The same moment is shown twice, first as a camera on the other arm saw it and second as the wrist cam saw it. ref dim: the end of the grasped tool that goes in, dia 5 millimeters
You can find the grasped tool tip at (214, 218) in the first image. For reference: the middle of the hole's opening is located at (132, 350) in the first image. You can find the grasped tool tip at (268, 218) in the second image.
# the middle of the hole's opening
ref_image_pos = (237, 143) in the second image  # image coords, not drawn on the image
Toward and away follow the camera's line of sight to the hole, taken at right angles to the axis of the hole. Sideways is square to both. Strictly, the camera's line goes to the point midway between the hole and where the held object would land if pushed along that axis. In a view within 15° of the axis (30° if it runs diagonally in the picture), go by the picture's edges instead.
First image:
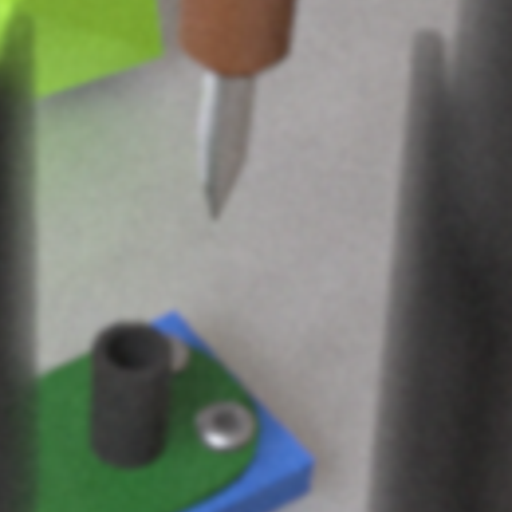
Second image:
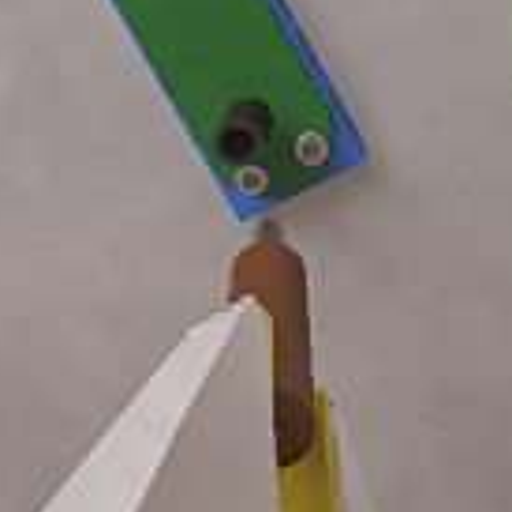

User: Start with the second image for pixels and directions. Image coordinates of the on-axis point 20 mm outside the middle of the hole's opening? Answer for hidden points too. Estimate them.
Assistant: (217, 183)
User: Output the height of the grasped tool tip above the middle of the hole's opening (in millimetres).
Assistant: 12 mm
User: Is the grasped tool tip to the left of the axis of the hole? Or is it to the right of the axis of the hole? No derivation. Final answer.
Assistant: right
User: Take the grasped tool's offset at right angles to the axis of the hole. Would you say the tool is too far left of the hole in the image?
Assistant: No
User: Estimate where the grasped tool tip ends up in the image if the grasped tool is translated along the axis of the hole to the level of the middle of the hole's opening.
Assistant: (277, 193)
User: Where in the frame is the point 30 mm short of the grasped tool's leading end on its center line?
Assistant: (268, 307)
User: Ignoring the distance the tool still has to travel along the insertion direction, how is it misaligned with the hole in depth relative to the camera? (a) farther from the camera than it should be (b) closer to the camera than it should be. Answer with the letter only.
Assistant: a
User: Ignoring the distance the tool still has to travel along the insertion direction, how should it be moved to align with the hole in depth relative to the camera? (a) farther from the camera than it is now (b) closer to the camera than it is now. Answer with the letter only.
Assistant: b
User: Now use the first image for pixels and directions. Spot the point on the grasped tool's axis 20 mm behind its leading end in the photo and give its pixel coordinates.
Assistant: (233, 44)
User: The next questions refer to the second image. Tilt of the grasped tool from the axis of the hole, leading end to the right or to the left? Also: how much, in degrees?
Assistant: left, 7.7°
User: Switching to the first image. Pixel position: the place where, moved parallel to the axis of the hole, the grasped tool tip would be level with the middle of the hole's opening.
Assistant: (207, 300)
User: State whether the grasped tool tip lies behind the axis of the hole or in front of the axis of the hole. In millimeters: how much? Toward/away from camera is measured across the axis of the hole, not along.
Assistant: behind, 8 mm
